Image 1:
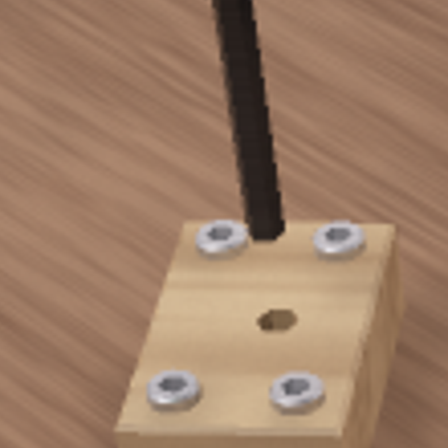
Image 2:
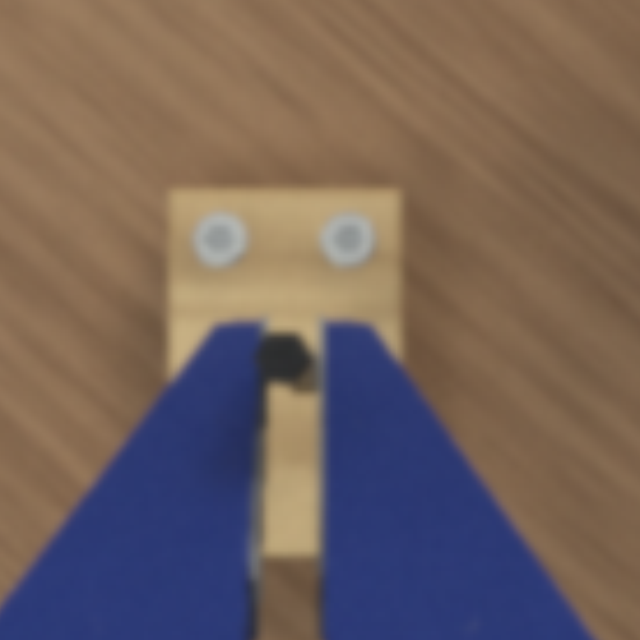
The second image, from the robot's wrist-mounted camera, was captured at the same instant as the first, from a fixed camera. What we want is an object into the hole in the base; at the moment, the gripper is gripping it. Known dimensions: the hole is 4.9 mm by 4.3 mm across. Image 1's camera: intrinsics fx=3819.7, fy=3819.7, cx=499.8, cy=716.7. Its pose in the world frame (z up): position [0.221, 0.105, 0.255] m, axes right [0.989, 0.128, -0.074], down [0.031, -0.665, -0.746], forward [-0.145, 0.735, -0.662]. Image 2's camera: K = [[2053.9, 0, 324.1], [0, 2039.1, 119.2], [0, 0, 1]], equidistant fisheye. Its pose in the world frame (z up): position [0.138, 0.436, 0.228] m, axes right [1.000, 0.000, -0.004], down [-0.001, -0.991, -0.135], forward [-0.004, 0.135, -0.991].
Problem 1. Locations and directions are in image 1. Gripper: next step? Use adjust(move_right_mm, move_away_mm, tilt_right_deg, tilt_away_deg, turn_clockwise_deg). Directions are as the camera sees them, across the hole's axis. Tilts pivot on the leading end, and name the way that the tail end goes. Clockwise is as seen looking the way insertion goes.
adjust(-0.1, -0.3, 0, 0, 0)

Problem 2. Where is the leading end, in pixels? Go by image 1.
[266, 234]

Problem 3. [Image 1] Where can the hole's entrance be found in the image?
[277, 320]

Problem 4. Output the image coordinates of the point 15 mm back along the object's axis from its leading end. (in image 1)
[249, 115]

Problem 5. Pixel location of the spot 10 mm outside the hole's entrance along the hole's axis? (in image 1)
[267, 245]

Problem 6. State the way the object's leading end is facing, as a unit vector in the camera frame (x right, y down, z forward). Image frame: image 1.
[0.08, 0.75, 0.66]

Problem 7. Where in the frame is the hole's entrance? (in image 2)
[304, 372]

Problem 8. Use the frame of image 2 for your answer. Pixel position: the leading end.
[302, 368]

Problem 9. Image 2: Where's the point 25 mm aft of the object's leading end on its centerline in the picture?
[296, 365]

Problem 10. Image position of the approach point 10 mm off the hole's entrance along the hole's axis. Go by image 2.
[302, 371]

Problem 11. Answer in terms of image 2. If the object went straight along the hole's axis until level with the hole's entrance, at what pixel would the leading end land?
[304, 370]

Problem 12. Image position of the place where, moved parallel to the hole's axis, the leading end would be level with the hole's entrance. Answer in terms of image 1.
[278, 319]
